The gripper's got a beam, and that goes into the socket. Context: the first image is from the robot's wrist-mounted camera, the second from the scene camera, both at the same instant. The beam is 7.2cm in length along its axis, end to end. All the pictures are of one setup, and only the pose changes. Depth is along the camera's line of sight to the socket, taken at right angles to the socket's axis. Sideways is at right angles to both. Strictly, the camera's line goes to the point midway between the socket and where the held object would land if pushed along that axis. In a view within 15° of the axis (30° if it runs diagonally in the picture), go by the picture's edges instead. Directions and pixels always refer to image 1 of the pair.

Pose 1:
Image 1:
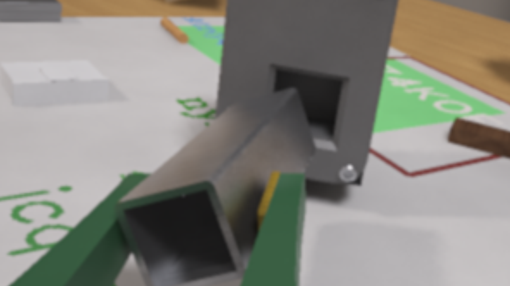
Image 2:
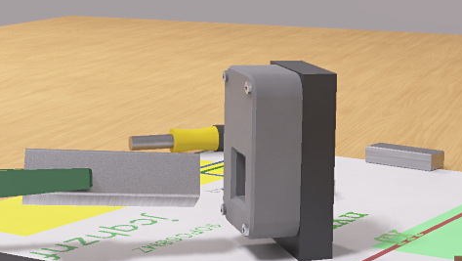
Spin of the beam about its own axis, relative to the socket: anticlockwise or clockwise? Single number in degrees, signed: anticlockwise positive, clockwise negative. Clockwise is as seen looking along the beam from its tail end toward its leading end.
27

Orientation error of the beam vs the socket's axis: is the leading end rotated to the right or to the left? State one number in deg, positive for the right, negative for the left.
6

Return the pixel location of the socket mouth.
[304, 108]

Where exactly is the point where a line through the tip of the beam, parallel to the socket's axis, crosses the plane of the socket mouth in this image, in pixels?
[282, 108]

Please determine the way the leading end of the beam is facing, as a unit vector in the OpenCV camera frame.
[0.09, -0.28, 0.96]

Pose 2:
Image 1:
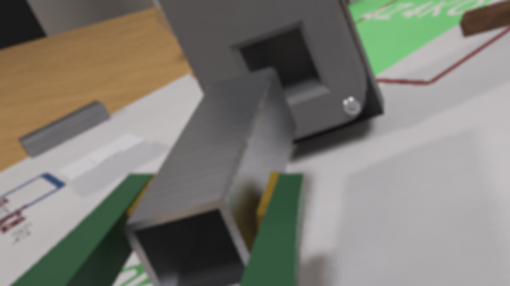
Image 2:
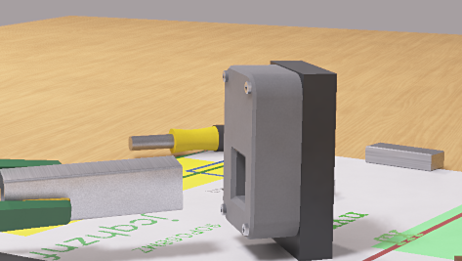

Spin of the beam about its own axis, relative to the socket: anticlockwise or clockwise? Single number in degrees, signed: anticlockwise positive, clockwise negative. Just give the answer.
-4

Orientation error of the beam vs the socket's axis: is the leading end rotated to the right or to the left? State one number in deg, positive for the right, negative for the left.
-1

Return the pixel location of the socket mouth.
[280, 69]

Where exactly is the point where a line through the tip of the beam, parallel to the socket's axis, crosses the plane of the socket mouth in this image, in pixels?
[266, 79]

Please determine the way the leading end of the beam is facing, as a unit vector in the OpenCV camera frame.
[-0.02, -0.40, 0.91]
